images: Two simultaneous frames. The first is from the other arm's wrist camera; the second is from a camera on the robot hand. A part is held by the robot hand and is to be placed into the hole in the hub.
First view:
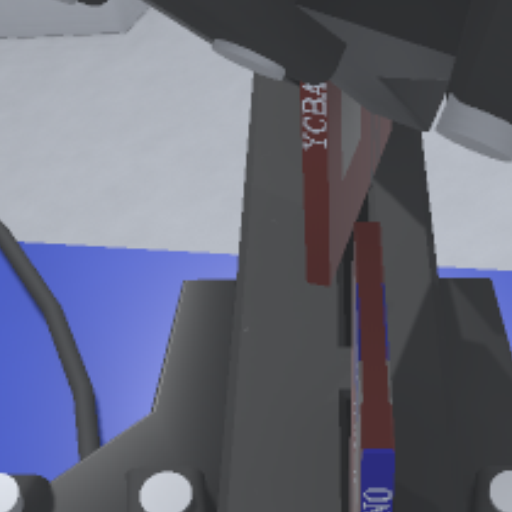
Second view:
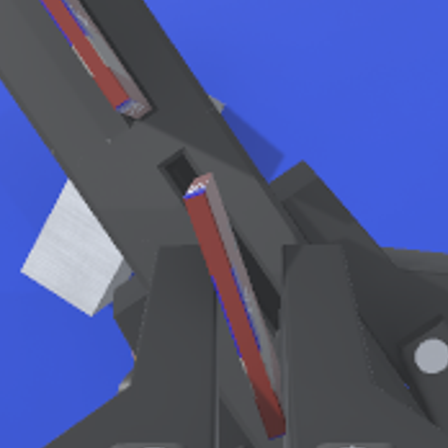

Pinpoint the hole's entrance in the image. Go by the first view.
[357, 258]
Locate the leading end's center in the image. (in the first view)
[352, 202]
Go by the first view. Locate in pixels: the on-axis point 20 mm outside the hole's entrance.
[360, 81]
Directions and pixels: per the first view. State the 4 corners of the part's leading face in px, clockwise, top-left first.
[371, 128], [391, 130], [330, 288], [306, 284]
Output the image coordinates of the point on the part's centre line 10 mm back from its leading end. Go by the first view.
[352, 112]
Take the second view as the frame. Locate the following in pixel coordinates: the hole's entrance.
[229, 243]
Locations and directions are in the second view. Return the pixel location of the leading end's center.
[237, 272]
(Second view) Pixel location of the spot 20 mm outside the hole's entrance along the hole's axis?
[225, 254]
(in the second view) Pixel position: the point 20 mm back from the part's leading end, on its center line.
[237, 297]
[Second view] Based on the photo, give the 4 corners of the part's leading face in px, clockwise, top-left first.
[194, 178], [211, 172], [278, 364], [262, 370]
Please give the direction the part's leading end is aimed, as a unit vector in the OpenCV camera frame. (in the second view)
[0.02, -0.15, 0.99]
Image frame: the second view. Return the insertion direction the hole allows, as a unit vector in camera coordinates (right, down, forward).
[0.04, -0.11, 0.99]
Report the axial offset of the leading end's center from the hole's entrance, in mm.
9.0
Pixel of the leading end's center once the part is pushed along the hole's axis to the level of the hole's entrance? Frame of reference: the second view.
[238, 266]
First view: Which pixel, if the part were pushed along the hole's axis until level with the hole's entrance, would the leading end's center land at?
[351, 277]
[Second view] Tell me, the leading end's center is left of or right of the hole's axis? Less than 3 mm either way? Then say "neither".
neither
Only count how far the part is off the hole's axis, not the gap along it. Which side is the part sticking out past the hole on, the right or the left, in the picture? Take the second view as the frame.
right
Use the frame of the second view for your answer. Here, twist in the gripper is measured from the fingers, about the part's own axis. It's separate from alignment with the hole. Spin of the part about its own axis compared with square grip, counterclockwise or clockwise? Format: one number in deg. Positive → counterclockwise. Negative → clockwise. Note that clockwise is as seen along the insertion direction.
19
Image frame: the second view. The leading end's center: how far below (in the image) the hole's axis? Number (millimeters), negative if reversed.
2.8
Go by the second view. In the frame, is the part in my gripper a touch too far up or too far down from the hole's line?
down
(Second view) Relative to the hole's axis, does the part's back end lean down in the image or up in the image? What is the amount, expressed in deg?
3° down
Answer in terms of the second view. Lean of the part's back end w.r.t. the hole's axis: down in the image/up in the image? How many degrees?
3° down
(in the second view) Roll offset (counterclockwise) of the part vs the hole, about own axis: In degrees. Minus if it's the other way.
-15
